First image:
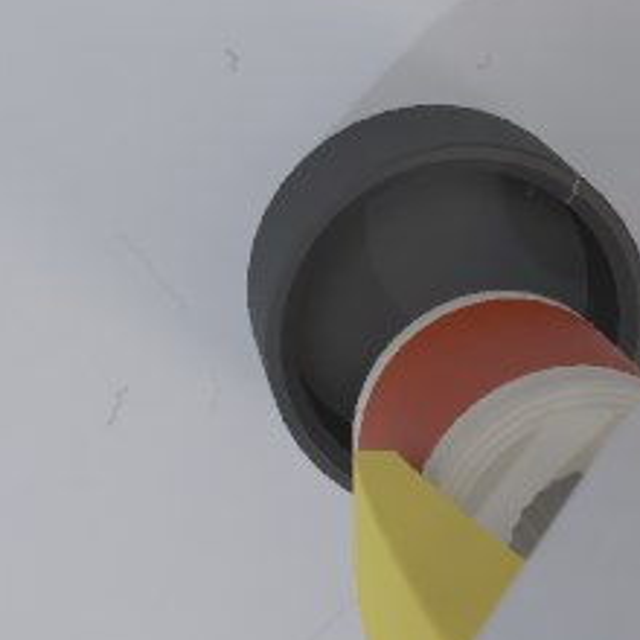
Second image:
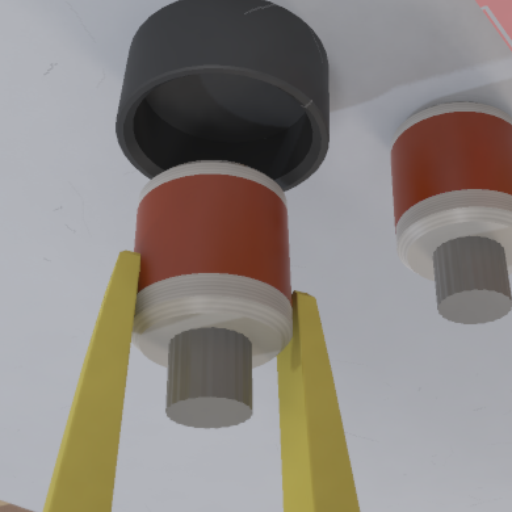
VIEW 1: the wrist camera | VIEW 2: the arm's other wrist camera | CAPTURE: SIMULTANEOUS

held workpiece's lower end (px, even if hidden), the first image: [486, 420]
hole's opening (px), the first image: [462, 335]
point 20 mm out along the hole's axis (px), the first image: [506, 403]
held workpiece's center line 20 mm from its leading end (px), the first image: [547, 497]
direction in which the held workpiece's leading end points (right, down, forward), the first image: [-0.25, -0.23, 0.94]
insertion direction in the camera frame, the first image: [-0.19, -0.24, 0.95]
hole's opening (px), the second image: [222, 141]
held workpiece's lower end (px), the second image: [212, 198]
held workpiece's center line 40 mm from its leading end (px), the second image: [209, 396]
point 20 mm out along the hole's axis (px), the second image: [214, 227]
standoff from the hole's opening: 9.7 mm
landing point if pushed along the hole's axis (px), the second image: [216, 158]
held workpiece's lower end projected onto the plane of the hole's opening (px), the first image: [466, 386]
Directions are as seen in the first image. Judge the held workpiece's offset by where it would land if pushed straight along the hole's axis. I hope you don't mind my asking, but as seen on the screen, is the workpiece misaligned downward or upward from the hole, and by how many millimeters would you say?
Downward, 5.7 mm
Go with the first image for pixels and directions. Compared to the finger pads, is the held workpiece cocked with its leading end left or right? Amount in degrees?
left, 5 degrees
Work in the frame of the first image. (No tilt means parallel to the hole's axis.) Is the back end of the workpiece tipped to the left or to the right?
right
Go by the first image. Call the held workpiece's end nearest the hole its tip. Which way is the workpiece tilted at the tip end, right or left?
Left
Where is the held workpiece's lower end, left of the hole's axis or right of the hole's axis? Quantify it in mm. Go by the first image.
right, 0.4 mm
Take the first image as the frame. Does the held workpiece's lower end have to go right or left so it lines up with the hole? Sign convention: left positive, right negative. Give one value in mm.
0.4
